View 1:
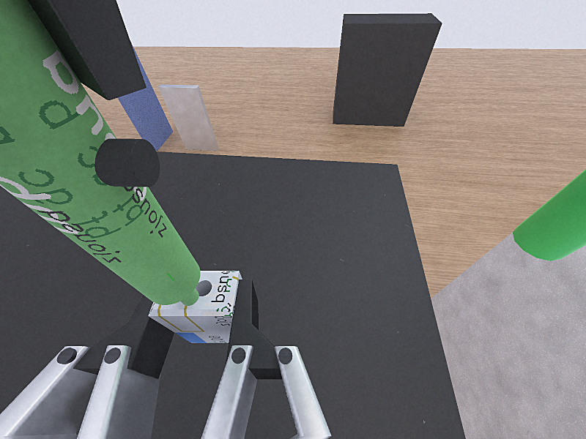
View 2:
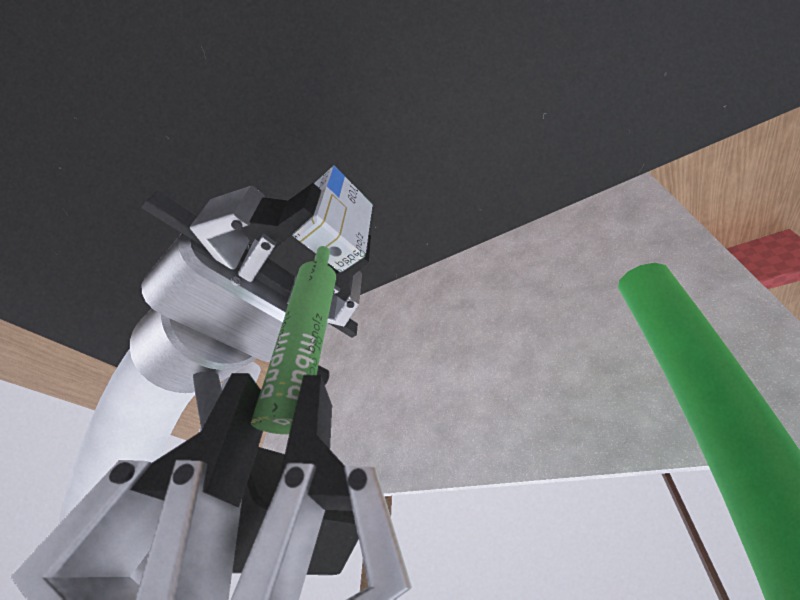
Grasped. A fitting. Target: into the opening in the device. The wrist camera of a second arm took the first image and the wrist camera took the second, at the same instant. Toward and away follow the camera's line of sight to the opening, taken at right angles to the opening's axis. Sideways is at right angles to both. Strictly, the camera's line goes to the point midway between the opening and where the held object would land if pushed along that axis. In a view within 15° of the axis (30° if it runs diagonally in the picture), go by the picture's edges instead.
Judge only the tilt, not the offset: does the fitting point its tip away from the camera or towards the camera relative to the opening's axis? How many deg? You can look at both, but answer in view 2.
towards, 0.6 degrees

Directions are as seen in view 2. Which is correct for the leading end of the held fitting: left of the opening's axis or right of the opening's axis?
left

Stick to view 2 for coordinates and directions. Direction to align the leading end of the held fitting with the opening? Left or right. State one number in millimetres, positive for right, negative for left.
5.2

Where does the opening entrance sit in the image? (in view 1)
(203, 288)

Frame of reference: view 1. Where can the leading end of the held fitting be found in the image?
(190, 297)

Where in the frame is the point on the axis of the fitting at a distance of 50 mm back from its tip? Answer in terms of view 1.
(110, 210)

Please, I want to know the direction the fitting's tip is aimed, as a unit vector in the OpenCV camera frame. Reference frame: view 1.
[-0.01, 0.63, 0.78]

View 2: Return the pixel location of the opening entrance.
(335, 251)

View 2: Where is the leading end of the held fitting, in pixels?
(323, 250)

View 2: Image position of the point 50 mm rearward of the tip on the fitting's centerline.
(301, 337)

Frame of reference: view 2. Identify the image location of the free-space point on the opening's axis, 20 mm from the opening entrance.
(328, 281)

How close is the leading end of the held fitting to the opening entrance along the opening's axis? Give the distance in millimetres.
0.2 mm

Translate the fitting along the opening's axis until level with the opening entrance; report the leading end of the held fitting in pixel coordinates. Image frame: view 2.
(323, 250)

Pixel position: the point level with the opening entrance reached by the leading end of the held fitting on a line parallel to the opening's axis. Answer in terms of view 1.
(190, 297)

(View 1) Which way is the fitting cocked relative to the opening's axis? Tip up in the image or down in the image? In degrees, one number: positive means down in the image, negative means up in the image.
-0.2

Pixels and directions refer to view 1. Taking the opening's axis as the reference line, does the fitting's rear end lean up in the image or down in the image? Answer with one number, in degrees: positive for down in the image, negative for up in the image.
0.2

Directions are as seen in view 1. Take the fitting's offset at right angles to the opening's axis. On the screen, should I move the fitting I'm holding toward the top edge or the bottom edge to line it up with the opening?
top

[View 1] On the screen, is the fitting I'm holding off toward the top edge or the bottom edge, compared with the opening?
bottom
